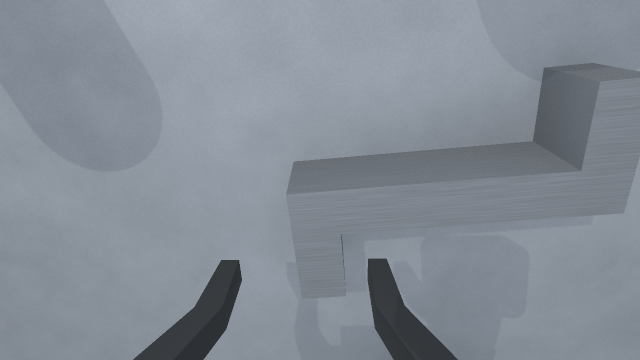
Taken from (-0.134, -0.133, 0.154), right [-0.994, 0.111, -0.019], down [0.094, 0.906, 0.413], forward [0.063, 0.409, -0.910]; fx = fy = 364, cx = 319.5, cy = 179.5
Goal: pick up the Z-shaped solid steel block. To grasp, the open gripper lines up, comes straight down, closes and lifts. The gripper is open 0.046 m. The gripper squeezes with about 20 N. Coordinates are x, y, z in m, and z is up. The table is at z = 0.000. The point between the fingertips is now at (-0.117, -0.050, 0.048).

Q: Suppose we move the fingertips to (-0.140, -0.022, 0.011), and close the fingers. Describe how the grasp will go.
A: A finger hits the Z-shaped solid steel block on the way in.

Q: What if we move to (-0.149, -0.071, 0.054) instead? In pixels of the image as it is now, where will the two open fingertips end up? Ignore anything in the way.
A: (321, 224) and (467, 222)

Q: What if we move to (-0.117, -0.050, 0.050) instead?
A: (239, 275) and (368, 273)

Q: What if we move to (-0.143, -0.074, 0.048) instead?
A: (303, 205) and (443, 203)
